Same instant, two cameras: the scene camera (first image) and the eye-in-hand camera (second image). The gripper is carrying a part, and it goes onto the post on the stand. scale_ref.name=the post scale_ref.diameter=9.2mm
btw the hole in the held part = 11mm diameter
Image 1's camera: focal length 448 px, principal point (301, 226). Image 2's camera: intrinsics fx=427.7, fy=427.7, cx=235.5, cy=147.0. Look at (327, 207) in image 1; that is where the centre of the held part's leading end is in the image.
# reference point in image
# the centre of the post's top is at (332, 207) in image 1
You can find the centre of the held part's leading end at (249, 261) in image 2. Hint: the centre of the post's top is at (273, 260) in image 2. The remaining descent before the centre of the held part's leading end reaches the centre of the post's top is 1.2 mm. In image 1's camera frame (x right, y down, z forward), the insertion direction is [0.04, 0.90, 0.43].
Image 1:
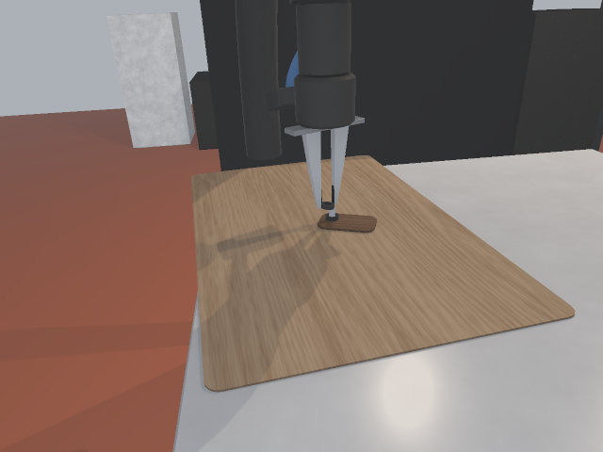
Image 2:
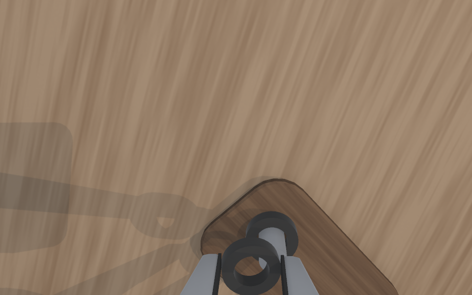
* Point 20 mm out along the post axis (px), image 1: (331, 193)
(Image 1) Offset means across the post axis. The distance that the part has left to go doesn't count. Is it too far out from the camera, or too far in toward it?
Too far in toward the camera, 4 mm.
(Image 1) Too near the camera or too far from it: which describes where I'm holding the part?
Too near the camera.
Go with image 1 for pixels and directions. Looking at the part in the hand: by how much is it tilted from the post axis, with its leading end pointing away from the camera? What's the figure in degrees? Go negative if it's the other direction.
-2
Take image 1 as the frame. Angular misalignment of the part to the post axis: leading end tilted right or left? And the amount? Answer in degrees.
Left, 7 degrees
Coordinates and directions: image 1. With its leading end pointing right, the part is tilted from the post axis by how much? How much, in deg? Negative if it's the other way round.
-7
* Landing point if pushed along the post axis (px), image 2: (250, 259)
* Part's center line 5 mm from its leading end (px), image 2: (251, 271)
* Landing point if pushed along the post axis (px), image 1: (327, 208)
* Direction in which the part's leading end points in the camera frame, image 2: [-0.07, -0.35, 0.93]
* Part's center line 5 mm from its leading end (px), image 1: (327, 204)
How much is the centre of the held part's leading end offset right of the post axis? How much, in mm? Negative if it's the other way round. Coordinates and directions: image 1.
-6
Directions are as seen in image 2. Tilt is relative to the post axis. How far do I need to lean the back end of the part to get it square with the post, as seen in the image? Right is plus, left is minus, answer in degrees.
-7°
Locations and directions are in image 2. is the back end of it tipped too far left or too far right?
right
